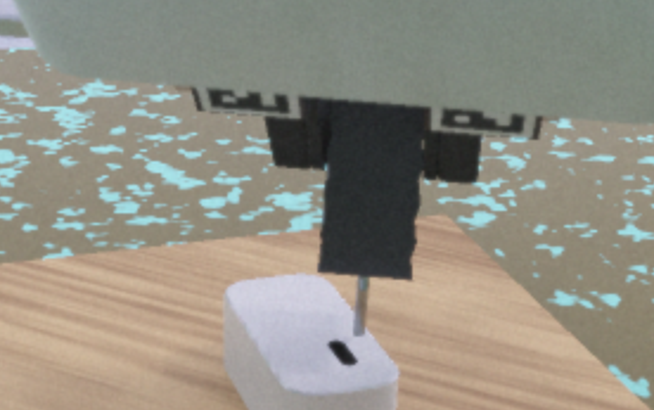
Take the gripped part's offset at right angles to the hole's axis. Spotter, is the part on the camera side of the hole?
No
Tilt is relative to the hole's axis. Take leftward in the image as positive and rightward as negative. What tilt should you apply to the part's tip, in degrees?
-2°
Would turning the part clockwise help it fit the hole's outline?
No.
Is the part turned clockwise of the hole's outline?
Yes.
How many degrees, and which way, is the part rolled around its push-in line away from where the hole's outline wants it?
22° clockwise.
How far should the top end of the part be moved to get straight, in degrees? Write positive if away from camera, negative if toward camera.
-8°
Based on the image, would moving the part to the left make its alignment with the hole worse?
No
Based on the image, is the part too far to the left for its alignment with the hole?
No
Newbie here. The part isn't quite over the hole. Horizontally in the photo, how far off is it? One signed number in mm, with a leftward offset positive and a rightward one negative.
-2.7 mm
